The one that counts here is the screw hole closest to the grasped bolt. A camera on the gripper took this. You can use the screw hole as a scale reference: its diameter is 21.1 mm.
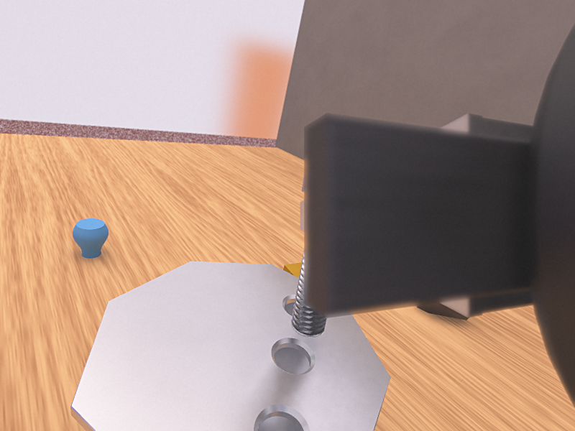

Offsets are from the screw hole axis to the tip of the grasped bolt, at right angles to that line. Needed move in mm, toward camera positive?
12.0 mm
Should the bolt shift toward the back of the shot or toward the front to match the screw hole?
Toward the front
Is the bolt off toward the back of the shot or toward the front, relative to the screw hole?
Toward the back
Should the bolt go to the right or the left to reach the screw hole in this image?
The left
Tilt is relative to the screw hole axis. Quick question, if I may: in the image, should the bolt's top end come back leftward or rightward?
It should come back 5° rightward.
